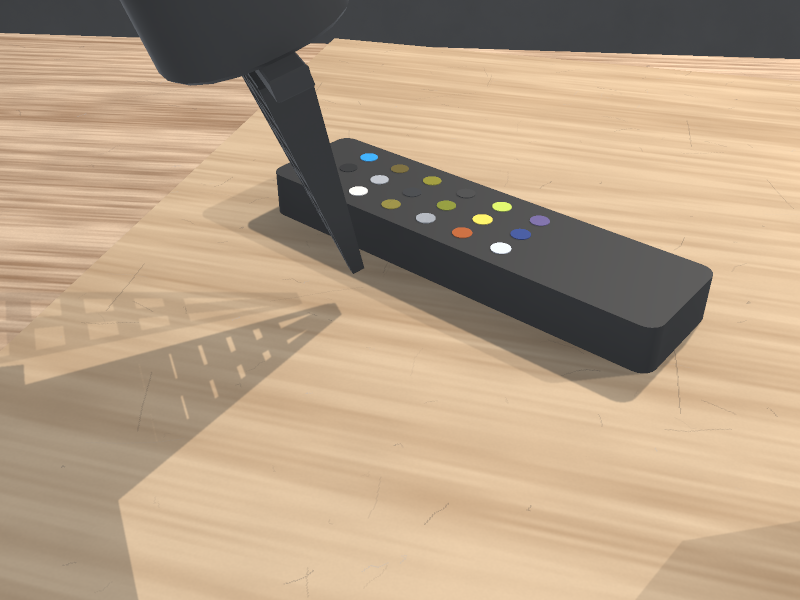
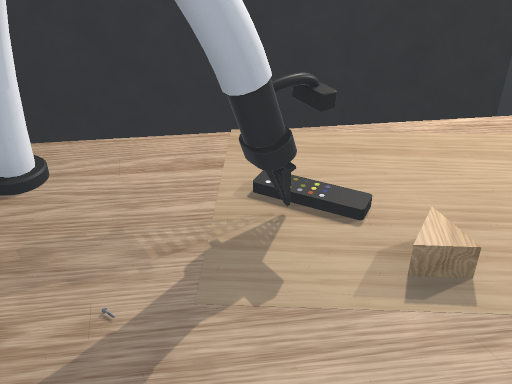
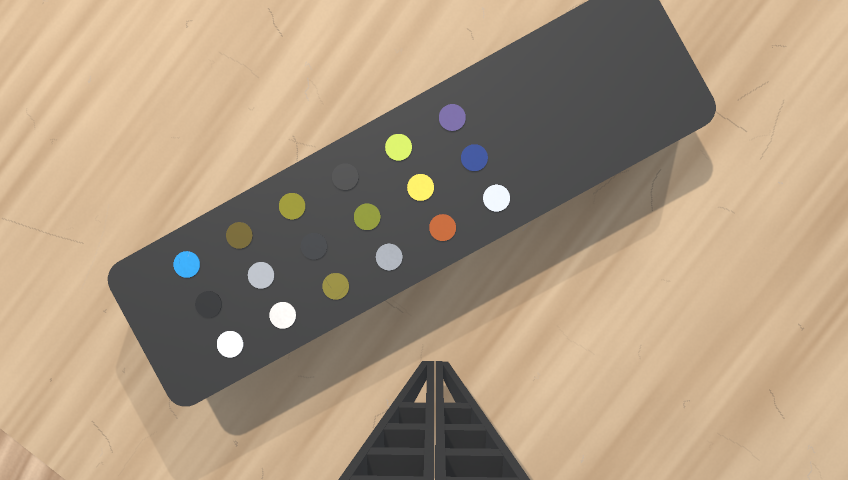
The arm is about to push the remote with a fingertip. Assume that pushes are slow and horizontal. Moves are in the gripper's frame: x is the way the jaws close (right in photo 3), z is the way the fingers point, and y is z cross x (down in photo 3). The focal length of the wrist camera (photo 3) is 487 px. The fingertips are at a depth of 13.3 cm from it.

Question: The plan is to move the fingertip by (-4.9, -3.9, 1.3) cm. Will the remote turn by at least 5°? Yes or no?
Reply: Yes

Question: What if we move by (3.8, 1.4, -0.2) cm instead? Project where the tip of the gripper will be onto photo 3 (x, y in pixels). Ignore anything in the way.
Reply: (569, 417)
